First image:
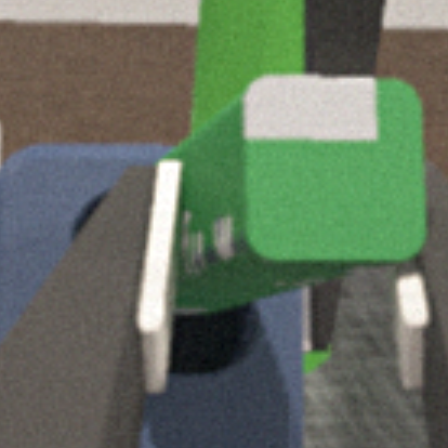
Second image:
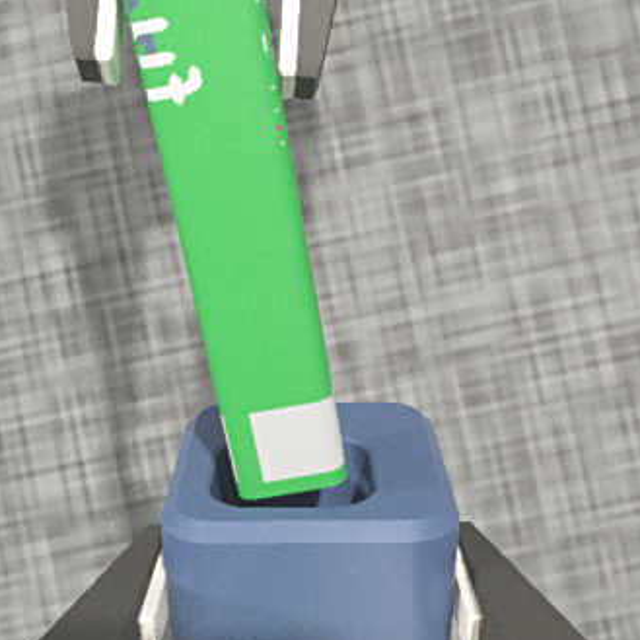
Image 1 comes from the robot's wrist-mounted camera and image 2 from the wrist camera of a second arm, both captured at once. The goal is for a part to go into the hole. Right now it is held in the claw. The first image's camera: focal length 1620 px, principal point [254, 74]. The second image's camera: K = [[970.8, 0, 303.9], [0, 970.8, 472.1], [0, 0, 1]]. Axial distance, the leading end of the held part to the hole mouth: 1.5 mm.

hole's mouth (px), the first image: [164, 281]
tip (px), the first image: [164, 253]
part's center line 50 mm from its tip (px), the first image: [261, 205]
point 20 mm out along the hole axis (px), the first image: [167, 269]
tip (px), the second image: [292, 468]
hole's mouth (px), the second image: [292, 468]
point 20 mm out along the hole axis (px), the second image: [290, 330]
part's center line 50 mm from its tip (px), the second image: [213, 78]
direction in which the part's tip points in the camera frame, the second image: [0.17, 0.88, 0.44]
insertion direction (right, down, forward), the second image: [0.01, 0.90, 0.44]
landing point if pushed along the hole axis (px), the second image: [292, 478]
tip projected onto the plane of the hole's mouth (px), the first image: [164, 254]
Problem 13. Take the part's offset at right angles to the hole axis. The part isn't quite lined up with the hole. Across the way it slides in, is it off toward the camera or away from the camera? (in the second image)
toward
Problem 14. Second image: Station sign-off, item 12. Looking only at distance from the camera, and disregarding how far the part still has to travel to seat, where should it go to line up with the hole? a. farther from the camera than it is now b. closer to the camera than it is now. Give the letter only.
a
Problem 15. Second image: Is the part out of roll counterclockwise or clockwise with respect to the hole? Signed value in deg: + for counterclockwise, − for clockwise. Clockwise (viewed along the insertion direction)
1
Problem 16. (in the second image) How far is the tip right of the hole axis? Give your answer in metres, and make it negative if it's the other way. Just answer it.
0.0000
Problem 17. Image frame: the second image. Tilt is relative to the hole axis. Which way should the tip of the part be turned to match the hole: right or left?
Left
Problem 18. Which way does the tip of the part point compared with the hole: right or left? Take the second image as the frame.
Right
